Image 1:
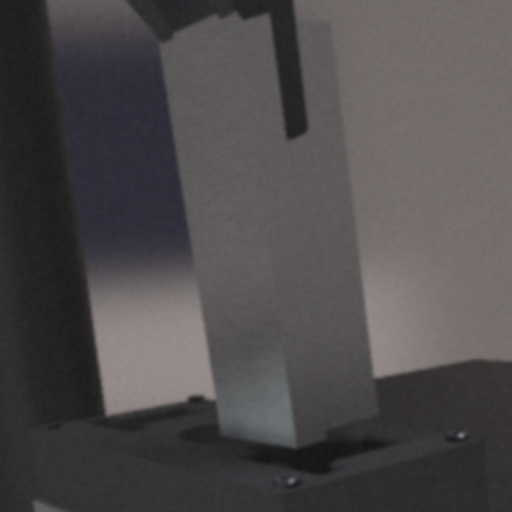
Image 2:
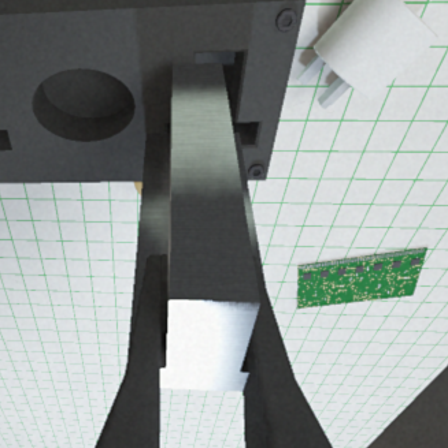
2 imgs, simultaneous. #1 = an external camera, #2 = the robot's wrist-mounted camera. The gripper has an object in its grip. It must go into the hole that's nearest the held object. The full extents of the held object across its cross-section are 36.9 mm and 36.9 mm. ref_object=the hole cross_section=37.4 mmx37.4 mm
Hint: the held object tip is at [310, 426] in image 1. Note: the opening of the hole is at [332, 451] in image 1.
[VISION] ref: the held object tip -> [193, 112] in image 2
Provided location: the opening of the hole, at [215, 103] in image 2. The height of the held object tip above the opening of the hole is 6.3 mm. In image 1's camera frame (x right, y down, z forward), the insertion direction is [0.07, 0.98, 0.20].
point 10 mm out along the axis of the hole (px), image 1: [329, 416]
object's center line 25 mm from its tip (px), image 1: [298, 339]
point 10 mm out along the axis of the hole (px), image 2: [217, 115]
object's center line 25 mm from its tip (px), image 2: [195, 148]
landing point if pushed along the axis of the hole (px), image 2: [192, 105]
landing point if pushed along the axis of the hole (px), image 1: [312, 448]
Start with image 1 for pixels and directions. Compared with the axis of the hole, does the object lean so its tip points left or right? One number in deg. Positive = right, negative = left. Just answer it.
+2.6
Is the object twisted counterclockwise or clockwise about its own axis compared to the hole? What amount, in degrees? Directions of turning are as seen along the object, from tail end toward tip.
0.0°
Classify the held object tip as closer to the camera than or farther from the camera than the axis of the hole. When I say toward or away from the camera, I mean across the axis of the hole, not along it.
farther
